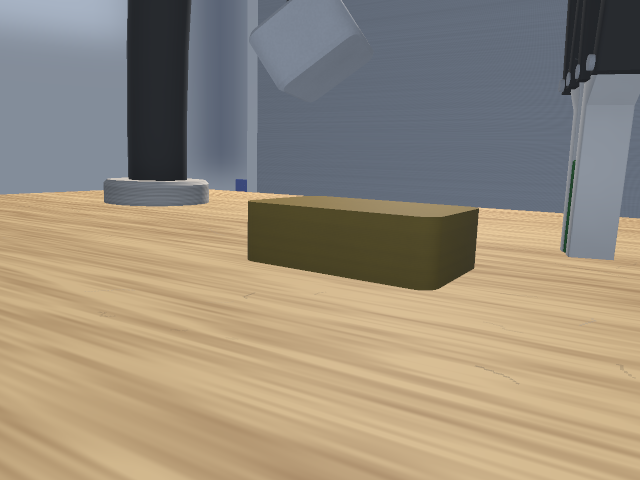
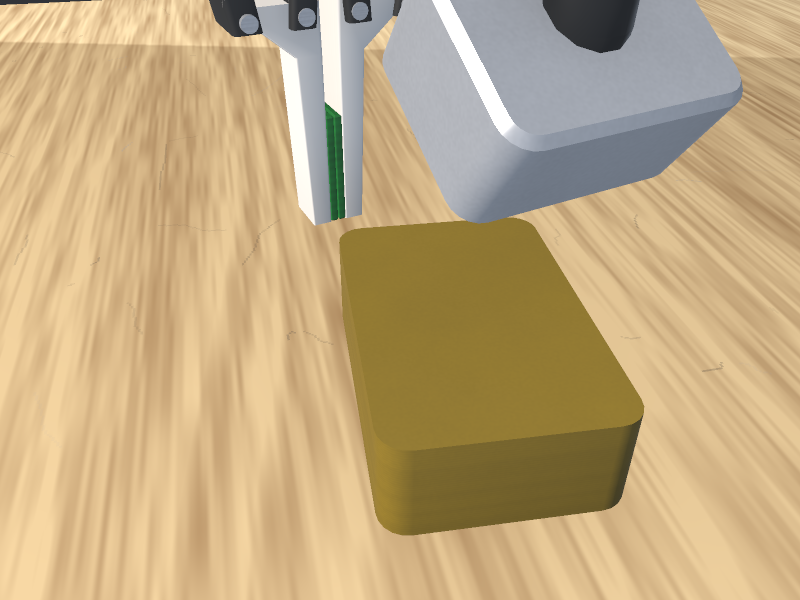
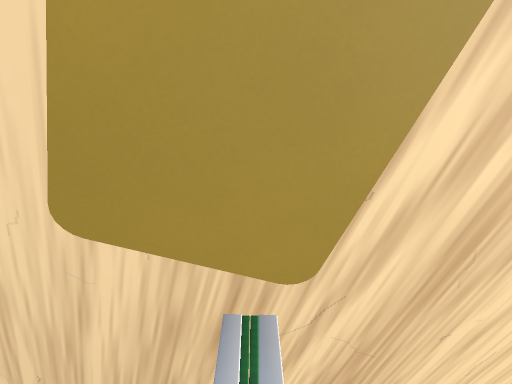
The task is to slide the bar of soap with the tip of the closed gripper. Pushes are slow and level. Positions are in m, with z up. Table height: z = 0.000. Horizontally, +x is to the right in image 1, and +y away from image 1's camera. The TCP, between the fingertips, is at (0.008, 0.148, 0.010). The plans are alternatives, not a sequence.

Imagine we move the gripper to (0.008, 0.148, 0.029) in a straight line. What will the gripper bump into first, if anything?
Nothing

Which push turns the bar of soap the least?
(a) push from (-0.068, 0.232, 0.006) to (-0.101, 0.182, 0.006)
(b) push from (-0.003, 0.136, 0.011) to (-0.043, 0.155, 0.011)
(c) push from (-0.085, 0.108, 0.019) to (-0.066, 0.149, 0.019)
(b)

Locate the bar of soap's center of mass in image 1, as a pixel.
(360, 233)

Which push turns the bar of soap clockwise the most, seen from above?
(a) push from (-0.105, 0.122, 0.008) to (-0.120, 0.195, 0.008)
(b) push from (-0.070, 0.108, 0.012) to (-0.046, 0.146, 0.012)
(a)

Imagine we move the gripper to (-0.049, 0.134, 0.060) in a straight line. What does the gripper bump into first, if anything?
Nothing
